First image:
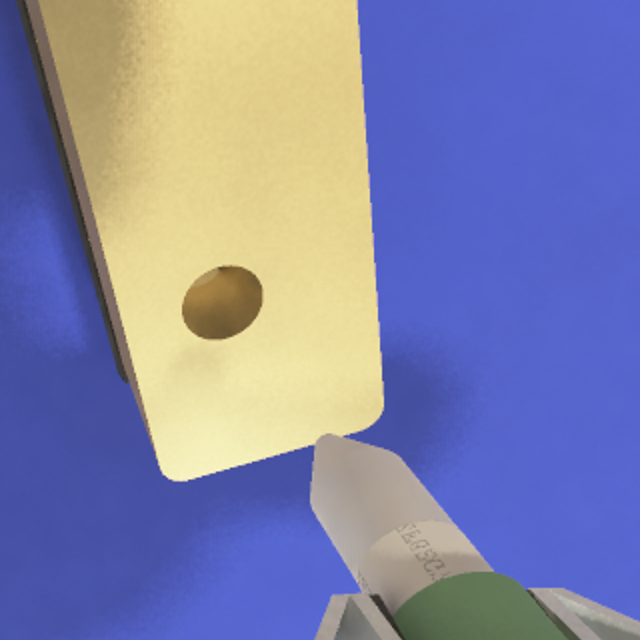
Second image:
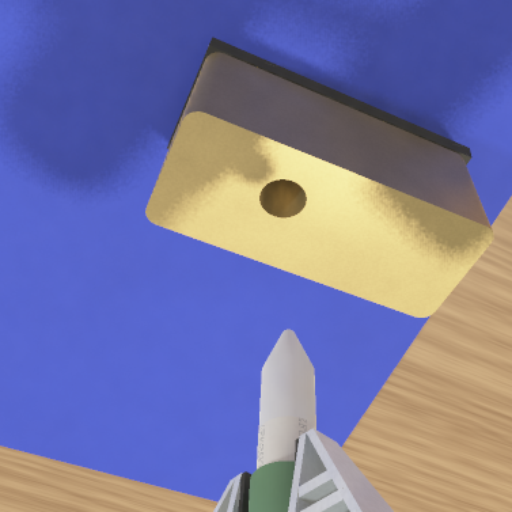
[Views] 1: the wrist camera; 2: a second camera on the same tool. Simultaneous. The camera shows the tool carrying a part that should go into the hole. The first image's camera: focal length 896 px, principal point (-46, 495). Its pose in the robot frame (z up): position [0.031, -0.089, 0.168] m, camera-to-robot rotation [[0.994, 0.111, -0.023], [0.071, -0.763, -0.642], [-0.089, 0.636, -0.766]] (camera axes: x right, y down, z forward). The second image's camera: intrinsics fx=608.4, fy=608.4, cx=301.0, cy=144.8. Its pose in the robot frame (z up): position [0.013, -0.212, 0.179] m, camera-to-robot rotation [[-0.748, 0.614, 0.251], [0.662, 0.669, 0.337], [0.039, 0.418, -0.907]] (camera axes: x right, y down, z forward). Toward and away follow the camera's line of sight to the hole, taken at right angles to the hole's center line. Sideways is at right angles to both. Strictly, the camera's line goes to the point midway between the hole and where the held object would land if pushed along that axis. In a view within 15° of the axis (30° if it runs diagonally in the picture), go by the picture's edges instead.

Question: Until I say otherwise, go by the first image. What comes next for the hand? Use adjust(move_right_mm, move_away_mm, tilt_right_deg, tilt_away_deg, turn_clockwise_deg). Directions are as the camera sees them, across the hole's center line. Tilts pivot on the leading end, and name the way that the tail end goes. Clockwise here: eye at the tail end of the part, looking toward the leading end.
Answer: adjust(-1.9, 2.9, -2, 2, 0)
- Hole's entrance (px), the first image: (222, 303)
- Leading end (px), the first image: (326, 443)
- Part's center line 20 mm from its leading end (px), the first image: (405, 554)
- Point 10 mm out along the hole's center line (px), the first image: (240, 334)
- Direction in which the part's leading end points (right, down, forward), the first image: [-0.03, -0.57, 0.82]
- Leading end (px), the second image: (288, 333)
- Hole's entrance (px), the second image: (283, 198)
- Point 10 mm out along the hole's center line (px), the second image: (281, 222)
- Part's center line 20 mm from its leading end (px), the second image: (287, 425)
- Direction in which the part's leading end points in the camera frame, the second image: [-0.01, -0.55, 0.84]
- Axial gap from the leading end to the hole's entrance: 4.3 cm
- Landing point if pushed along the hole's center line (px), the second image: (293, 205)
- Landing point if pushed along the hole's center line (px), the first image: (224, 282)

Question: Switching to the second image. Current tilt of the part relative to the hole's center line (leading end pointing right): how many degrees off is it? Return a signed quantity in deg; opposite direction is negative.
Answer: -1

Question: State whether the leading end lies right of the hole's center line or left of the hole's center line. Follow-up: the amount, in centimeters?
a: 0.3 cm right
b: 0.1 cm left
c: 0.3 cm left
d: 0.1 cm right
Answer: a

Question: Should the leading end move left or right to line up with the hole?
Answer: Left
